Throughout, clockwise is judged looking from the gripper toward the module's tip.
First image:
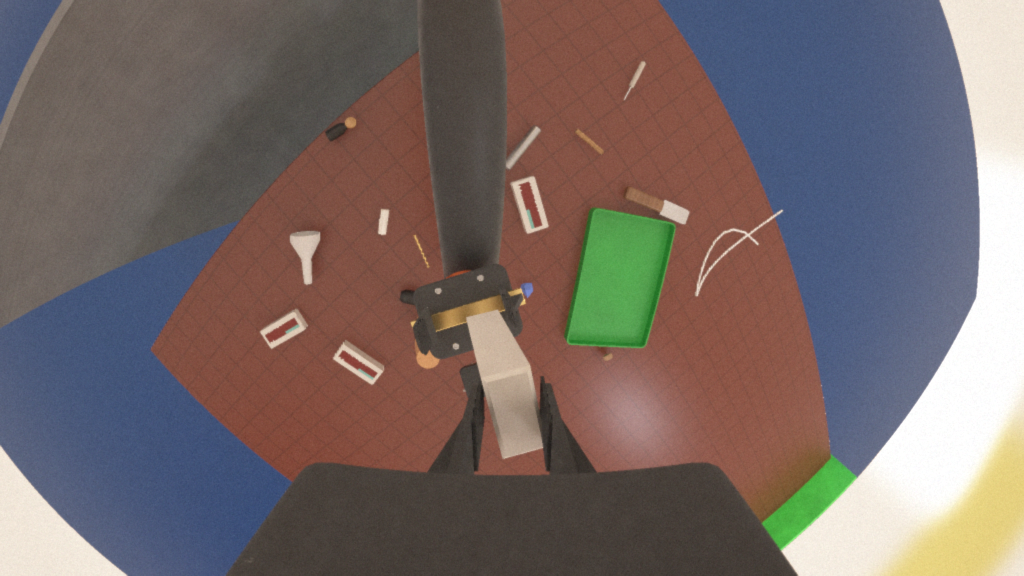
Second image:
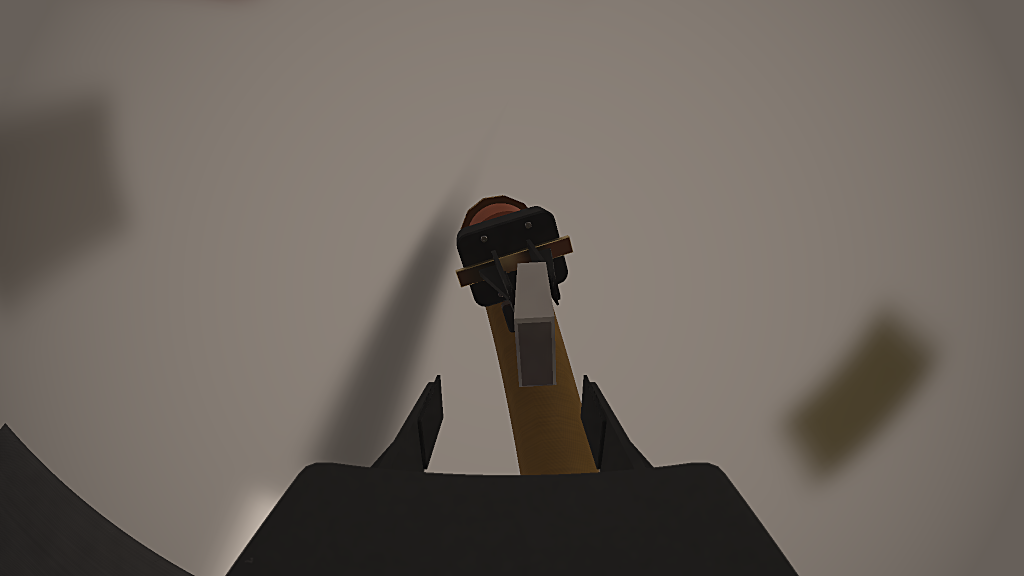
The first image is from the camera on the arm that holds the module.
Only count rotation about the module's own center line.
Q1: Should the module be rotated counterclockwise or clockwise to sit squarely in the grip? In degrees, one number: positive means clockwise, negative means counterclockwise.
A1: +11.7
